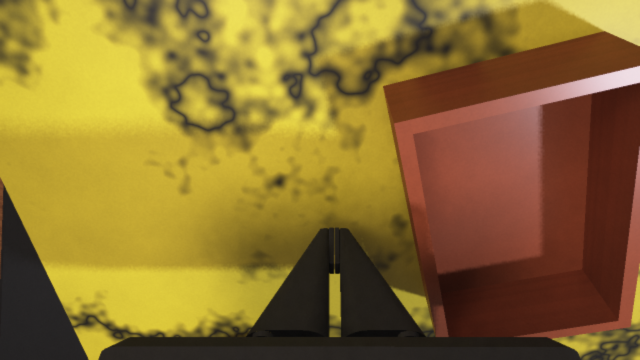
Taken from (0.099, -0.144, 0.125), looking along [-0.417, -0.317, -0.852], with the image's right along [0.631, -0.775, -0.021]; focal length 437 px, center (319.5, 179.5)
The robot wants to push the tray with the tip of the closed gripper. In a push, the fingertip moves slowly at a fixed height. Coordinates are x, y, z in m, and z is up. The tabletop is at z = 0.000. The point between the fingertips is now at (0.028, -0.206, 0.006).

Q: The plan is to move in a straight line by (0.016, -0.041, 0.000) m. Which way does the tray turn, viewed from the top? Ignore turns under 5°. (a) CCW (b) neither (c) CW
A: a
